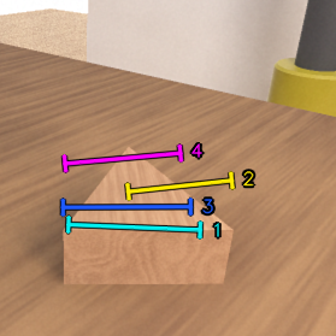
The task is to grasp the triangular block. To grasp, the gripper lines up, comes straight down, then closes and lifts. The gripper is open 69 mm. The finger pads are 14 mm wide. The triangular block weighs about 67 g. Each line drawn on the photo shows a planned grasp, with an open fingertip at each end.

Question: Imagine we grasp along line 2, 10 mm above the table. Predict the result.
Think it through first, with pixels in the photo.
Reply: Open fingertips: (128, 191) and (231, 180)
Way in: a finger hits the triangular block at (122, 167).
Answer: A finger hits the triangular block on the way in.
